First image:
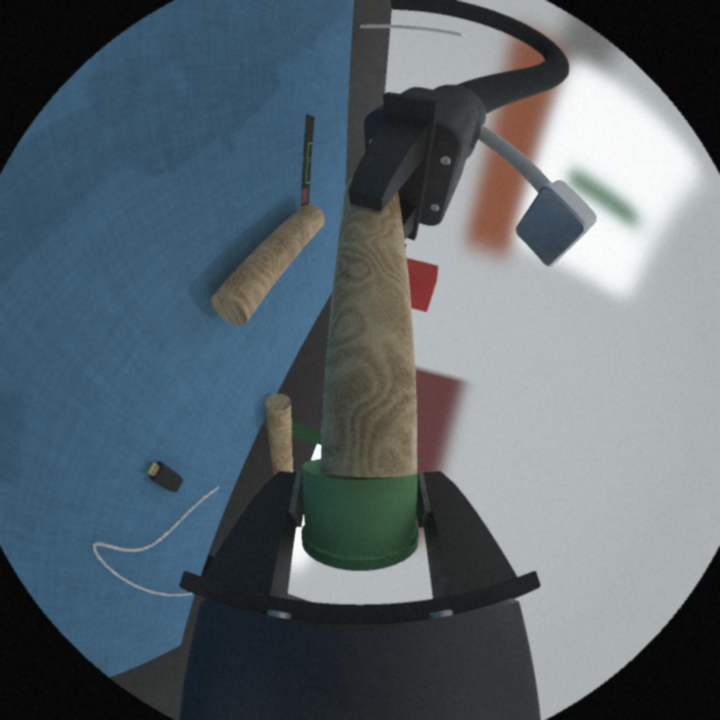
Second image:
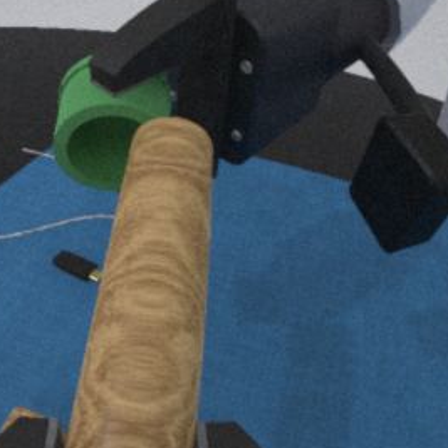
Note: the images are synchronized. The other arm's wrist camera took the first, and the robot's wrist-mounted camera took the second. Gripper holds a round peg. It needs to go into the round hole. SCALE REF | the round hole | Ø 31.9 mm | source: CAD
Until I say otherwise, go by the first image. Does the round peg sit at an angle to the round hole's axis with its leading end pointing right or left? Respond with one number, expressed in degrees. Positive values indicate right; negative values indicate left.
-1.4
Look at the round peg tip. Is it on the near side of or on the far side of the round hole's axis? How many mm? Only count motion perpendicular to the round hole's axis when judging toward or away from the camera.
20.1 mm to the near side
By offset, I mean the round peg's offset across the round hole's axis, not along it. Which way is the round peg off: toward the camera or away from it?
Toward the camera, 20.1 mm.
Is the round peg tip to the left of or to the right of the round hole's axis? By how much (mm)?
2.6 mm right
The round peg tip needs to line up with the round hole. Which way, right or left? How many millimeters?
2.6 mm left
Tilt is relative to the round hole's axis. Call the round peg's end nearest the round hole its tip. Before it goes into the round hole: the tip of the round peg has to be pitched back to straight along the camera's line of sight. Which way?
Away from the lens
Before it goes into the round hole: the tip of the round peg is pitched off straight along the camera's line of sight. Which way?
Toward the lens
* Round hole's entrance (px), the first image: (359, 465)
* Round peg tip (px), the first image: (368, 472)
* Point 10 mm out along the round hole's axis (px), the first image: (359, 438)
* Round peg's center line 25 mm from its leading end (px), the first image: (370, 387)
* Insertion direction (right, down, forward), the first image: [0.00, 0.98, -0.21]
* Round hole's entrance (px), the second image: (112, 151)
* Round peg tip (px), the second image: (172, 149)
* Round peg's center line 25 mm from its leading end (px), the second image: (165, 204)
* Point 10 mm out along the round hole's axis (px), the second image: (111, 172)
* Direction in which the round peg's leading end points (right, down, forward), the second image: [0.16, -0.79, 0.59]
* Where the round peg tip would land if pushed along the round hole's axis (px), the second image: (171, 144)
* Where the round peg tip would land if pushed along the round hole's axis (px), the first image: (368, 479)
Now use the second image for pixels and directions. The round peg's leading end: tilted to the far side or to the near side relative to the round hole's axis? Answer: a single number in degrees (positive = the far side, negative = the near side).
1.4
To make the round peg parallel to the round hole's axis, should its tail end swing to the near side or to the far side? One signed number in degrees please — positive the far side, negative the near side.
1.4
